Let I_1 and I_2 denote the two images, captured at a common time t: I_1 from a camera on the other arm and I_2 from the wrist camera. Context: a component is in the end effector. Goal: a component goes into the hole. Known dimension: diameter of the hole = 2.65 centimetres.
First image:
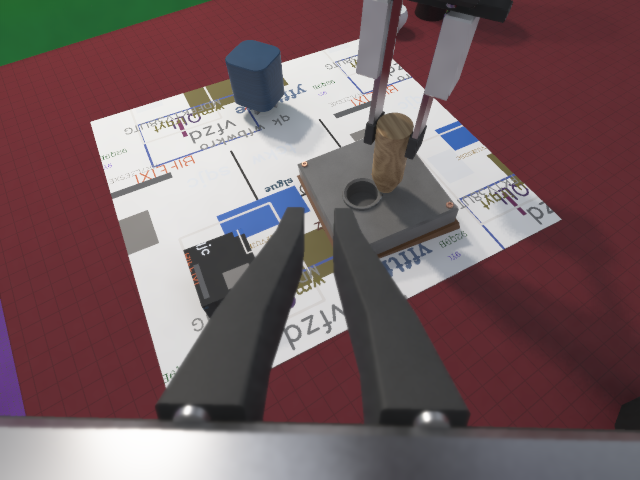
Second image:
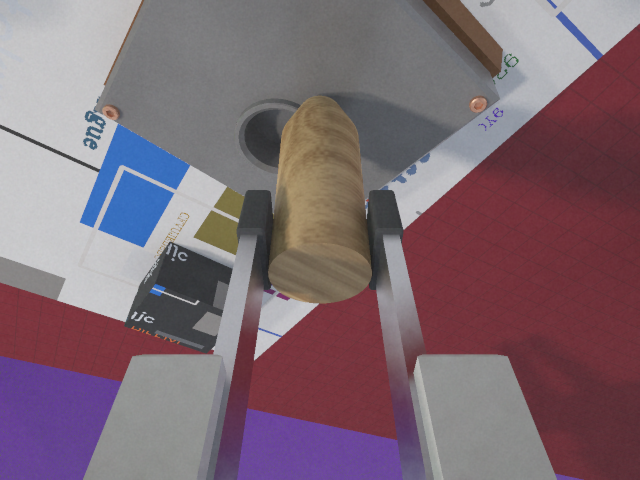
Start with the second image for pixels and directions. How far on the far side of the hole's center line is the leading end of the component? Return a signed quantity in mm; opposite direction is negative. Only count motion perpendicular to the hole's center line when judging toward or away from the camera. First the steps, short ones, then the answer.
The second image: tip at [320, 115], hole at [278, 143]
The first image: tip at [385, 185], hole at [362, 192]
Let g be the gap along the axis, d the offset away from the second image's camera, and s the offset to the right in the second image
s ≈ 12.9 mm
In the second image it looks -12.6 mm out along the axis: 0.61 g + 0.79 d - 0.05 s = -12.6
In the first image it looks 4.5 mm out along the axis: 0.6 g - 0.65 d - 0.47 s = 4.5
Solving: g = 0.7 mm, d = -15.6 mm
So: -15.6
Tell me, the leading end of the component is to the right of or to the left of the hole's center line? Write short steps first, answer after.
Tip at [320, 115], hole at [278, 143]
Gap along the axis ≈ 0.6 mm
Pushed straight in, it lands at [320, 114]
Its miss has a component of 36.0 px right
Scale that way ≈ 2.79 px/mm
Offset = 36.0 / 2.79 = 12.9 mm
So: Right
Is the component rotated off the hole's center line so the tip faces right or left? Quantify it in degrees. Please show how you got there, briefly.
Tip at [320, 115]
50 mm back along its center line: [320, 220]
If it were straight, that would be at [308, 220]
The difference has a component of 11.2 px right
At about 3.71 px/mm, that's 11.2 / 3.71 = 3.0 mm
Its tail end leans asin(3.0 / 50) = 3° that way, so its tip points left
So: Left, 3°
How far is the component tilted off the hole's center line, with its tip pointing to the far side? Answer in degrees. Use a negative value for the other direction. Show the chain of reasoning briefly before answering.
Tip at [320, 115]
50 mm back along its center line: [320, 220]
If it were straight, that would be at [308, 220]
The difference has a component of 1.3 px to the near side
At about 2.54 px/mm, that's 1.3 / 2.54 = 0.5 mm
Its tail end leans asin(0.5 / 50) = 1° that way, so its tip points to the far side
So: 1
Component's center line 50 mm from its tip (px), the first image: [392, 144]
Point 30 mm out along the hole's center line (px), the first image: [361, 168]
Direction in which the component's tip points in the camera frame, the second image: [0.00, -0.76, 0.65]
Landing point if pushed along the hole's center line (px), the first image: [385, 186]
